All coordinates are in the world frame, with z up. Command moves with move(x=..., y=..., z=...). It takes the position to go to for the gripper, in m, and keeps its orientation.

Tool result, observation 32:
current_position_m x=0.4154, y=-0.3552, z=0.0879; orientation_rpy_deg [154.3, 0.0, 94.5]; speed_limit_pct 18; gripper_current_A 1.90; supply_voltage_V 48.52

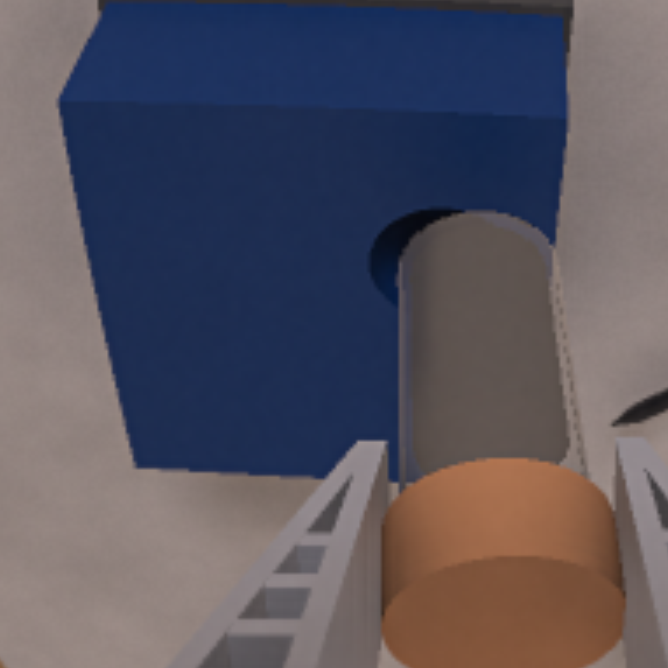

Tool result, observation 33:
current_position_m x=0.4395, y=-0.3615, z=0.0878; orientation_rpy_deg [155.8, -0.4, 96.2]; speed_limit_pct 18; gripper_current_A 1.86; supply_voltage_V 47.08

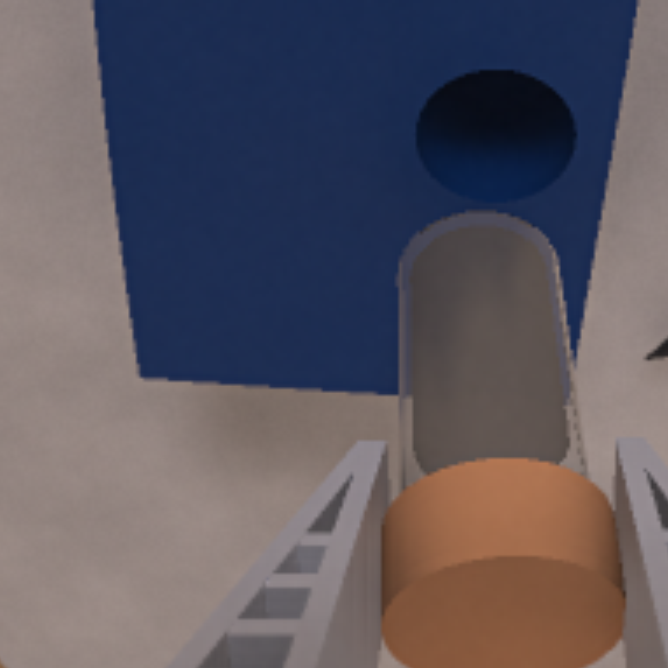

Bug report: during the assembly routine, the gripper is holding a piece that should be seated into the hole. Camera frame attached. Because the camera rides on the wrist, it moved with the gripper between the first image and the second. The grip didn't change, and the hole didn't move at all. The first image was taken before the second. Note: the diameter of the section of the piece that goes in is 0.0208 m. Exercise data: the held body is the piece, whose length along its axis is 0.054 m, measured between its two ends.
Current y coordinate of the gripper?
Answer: -0.3615 m

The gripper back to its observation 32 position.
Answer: move(x=0.4154, y=-0.3552, z=0.0879)
